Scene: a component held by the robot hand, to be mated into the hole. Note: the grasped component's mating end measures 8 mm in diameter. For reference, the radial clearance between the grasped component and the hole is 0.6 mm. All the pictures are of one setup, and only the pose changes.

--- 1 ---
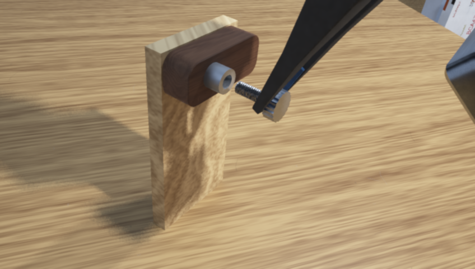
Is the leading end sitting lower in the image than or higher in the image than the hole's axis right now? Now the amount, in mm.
0.0 mm
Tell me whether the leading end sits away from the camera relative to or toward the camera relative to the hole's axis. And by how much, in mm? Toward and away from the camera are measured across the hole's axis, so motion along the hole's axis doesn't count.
0.0 mm
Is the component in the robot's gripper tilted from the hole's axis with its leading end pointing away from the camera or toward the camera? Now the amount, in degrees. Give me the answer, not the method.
0°
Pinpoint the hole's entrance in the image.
(227, 81)

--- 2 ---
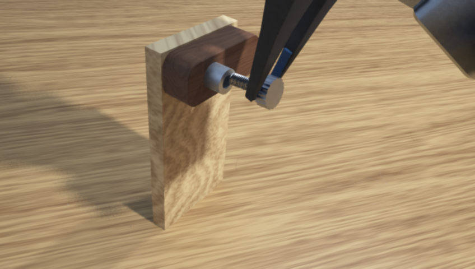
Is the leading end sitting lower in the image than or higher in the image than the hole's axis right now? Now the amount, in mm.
higher, 3.1 mm
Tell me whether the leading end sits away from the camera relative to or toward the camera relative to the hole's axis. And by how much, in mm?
away, 2.1 mm
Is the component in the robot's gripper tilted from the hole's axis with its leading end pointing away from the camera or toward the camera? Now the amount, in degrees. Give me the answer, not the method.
away, 5°
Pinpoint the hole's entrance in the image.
(227, 81)

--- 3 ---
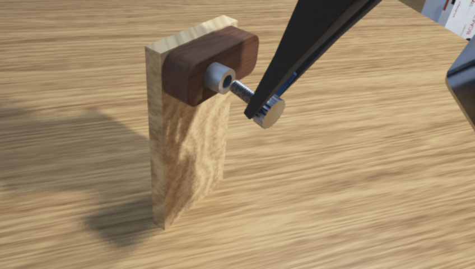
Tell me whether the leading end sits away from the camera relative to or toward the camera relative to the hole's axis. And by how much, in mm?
toward, 10.1 mm
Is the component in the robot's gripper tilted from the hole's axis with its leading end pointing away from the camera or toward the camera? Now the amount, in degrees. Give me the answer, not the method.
away, 1°
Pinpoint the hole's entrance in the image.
(227, 81)

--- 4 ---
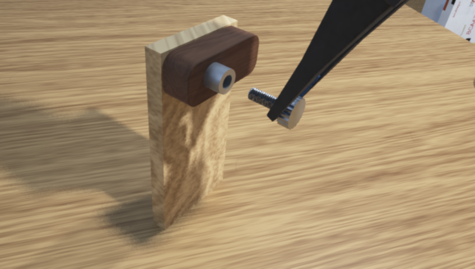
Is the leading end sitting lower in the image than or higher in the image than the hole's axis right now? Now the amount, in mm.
lower, 0.1 mm
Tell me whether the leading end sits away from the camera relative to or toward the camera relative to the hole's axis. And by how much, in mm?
toward, 0.1 mm
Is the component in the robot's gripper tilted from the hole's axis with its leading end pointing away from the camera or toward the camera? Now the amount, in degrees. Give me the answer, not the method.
0°
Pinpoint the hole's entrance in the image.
(227, 81)

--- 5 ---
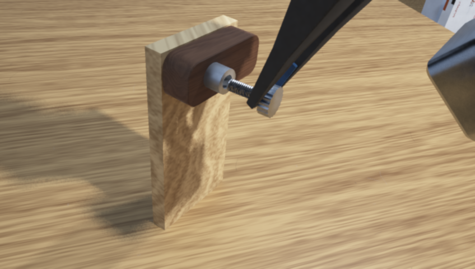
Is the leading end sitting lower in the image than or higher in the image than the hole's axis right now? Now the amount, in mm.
lower, 0.8 mm
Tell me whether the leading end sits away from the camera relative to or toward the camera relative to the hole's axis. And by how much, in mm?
toward, 1.2 mm
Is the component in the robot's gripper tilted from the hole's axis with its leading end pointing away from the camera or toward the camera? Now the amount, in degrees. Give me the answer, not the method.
toward, 4°
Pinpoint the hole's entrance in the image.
(227, 81)
